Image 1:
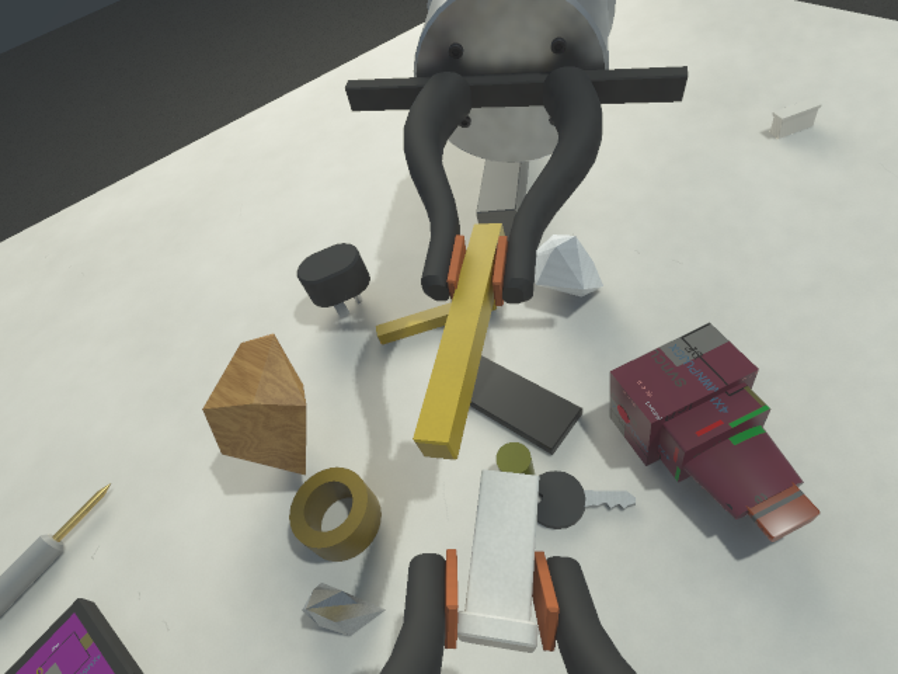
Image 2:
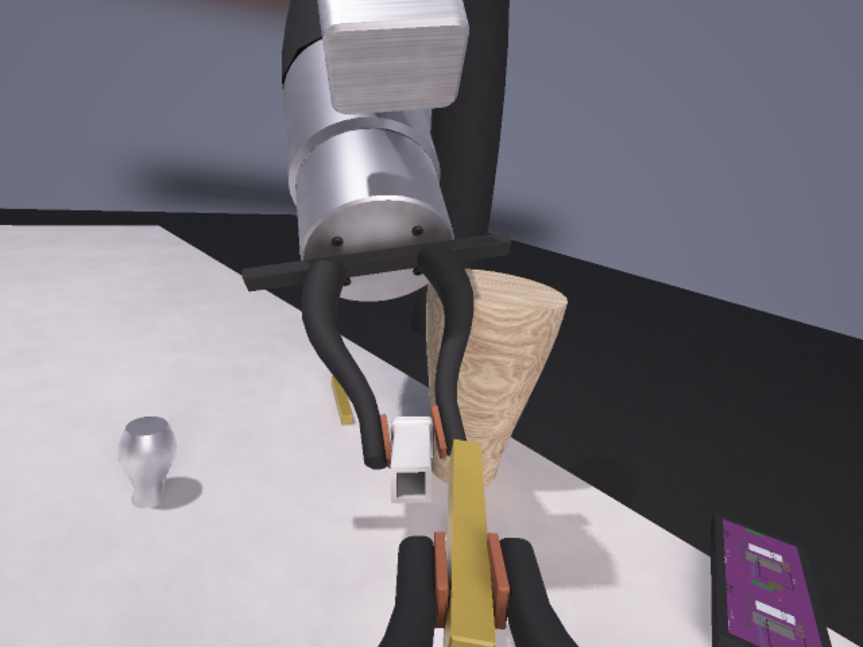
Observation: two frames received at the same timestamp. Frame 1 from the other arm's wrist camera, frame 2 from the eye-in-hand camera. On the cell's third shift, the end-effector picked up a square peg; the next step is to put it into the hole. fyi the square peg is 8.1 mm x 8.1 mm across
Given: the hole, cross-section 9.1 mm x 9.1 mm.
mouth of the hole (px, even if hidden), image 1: (510, 482)
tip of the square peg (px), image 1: (434, 451)
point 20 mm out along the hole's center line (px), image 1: (517, 404)
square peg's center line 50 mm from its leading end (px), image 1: (478, 280)
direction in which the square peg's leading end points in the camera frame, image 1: [-0.22, 0.80, -0.56]
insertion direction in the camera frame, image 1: [-0.15, 0.83, -0.54]
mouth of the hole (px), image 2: (411, 485)
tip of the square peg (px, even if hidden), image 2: (464, 452)
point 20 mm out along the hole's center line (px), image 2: (409, 526)
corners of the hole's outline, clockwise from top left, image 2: (396, 472), (425, 472), (425, 497), (396, 498)
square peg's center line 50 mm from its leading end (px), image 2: (467, 578)
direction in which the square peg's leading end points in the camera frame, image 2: [0.05, -0.30, 0.95]
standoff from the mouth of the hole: 0.9 mm
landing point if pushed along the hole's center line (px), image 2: (464, 450)
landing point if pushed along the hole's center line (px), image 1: (434, 455)
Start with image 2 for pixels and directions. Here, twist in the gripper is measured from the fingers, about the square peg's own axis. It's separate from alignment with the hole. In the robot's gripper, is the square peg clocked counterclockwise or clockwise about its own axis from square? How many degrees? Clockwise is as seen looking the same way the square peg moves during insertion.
clockwise, 8 degrees
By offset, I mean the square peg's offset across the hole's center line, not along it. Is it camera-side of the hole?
Yes.
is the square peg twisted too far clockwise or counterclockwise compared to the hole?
clockwise
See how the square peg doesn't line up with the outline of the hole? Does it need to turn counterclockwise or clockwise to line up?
counterclockwise
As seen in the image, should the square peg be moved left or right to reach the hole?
Left
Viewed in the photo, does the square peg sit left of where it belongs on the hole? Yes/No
No
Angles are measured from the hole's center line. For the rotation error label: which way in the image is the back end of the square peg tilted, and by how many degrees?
Left, 4°
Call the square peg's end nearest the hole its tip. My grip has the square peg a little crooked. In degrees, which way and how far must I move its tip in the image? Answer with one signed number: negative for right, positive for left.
4°
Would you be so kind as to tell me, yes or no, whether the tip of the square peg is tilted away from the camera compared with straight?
No
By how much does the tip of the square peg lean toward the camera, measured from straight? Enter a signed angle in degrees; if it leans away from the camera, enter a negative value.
2°
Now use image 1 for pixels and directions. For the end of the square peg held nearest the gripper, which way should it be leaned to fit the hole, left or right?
left
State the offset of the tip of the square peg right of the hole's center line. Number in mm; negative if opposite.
-17.5
